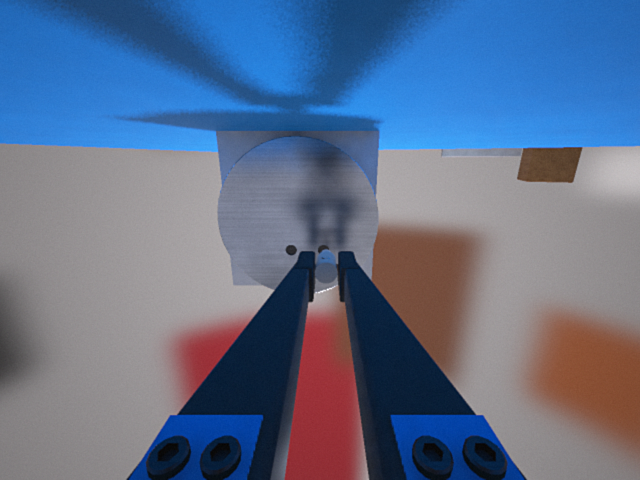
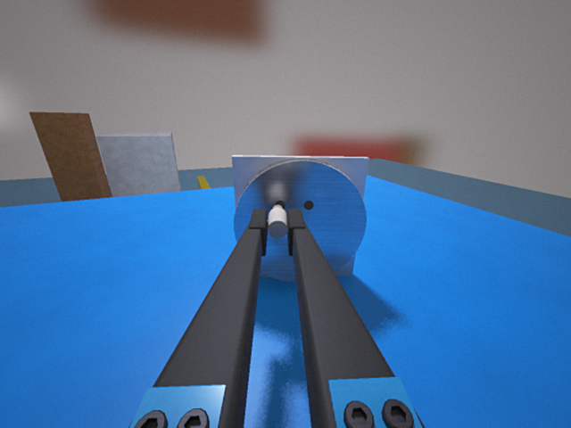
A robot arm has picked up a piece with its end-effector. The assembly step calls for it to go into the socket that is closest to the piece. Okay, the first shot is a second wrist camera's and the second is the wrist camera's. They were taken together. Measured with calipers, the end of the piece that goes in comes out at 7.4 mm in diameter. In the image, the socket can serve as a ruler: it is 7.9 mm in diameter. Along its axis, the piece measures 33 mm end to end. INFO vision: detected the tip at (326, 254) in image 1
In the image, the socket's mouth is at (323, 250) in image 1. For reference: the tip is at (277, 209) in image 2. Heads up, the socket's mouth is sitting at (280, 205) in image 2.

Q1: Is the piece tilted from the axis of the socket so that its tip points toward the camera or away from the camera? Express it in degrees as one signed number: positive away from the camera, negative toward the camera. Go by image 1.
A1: +2
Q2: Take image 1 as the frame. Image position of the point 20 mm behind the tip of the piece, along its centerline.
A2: (326, 264)
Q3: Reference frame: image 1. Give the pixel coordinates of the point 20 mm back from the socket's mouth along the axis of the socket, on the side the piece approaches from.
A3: (323, 260)
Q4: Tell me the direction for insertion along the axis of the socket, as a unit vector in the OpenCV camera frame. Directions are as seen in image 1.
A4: [0.00, -0.30, 0.95]
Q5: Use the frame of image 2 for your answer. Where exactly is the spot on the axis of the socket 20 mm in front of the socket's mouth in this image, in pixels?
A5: (280, 214)
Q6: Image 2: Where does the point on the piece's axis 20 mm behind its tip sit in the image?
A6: (277, 220)
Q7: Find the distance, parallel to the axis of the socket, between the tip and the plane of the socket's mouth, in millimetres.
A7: 9.2 mm
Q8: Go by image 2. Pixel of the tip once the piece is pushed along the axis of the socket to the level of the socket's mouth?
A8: (277, 205)
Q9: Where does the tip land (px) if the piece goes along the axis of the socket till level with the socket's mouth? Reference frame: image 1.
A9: (326, 250)
